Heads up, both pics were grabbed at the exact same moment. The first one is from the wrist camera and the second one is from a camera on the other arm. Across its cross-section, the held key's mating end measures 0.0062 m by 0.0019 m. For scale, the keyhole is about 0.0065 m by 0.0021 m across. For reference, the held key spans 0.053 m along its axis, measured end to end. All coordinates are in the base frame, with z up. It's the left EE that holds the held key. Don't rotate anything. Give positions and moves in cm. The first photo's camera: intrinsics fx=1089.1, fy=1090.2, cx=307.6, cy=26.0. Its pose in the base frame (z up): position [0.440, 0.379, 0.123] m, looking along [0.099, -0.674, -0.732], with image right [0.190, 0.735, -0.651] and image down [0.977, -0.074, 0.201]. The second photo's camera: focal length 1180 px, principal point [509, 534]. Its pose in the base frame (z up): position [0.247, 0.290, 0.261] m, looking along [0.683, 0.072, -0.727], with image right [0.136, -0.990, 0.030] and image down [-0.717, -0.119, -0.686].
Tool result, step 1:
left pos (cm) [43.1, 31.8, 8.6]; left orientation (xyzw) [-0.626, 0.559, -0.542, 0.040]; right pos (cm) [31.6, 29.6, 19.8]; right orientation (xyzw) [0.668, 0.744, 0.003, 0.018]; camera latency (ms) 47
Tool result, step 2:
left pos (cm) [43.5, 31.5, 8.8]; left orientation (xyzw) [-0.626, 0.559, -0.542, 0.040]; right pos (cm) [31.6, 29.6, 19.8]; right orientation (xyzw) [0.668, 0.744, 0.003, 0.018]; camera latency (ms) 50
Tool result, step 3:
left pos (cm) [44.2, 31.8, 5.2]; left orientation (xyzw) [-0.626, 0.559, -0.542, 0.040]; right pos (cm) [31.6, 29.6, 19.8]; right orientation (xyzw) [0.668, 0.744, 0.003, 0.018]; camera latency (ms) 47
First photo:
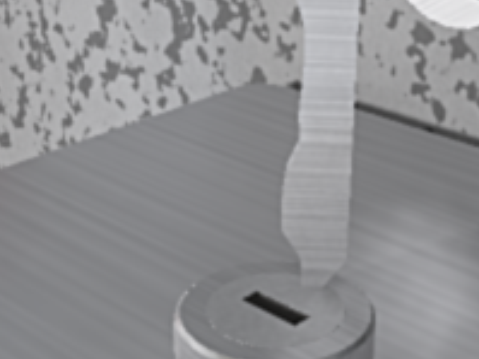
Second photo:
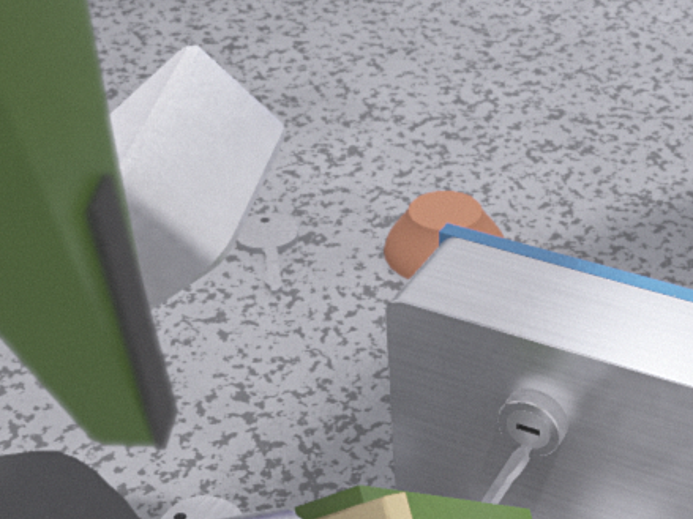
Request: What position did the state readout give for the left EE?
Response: [44.2, 31.8, 5.2]

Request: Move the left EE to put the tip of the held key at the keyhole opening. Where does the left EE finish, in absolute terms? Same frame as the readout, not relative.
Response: [44.2, 31.8, 5.7]
